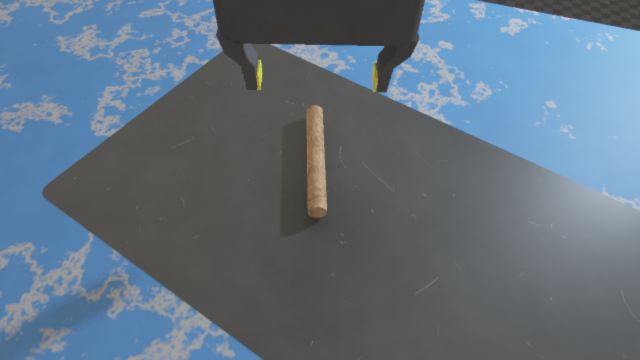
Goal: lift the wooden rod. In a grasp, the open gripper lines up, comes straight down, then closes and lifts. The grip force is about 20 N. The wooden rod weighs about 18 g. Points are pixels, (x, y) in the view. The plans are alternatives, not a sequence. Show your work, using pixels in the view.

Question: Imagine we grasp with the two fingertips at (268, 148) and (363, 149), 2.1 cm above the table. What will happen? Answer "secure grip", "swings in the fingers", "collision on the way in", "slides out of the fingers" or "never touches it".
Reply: Way in: clear.
Between the pads: nothing. They close 0.3 cm short of it.
Answer: never touches it

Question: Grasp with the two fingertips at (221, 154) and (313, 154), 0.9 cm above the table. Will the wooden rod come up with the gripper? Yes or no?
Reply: Way in: a finger hits the wooden rod at (315, 142).
Answer: No
